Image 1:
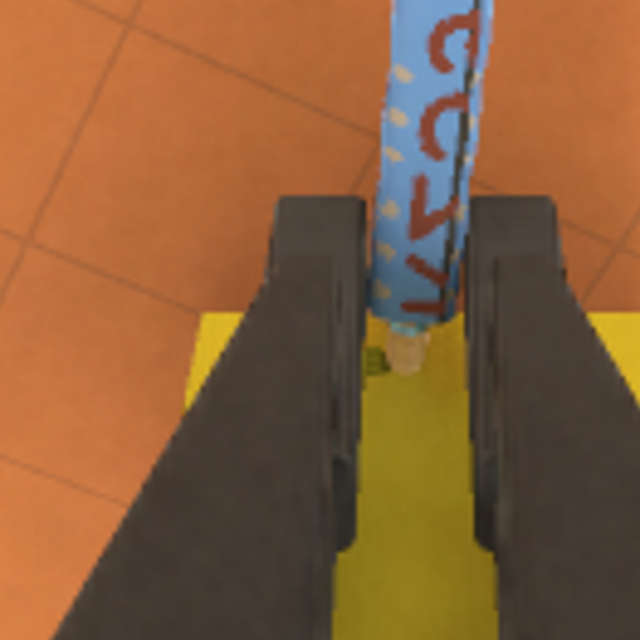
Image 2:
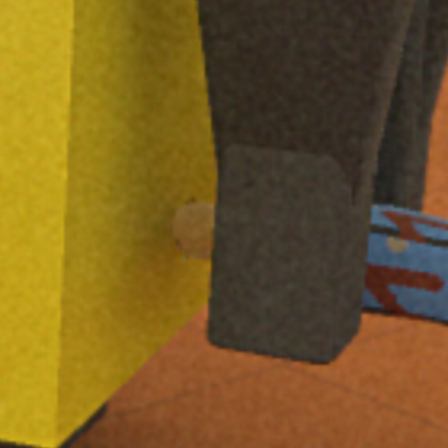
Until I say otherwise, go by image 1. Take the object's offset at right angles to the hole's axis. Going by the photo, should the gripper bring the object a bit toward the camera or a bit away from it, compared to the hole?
A bit away from the camera, 1.1 mm.
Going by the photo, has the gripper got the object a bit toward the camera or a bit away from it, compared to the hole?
A bit toward the camera, 1.1 mm.
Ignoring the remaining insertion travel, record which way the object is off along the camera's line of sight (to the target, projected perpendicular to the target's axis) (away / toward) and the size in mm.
Toward, 1.1 mm
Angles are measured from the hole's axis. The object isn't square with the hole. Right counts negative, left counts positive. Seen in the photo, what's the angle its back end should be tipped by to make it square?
5°
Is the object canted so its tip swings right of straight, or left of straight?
Left
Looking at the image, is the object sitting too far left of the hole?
No
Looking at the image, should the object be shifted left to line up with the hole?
Yes
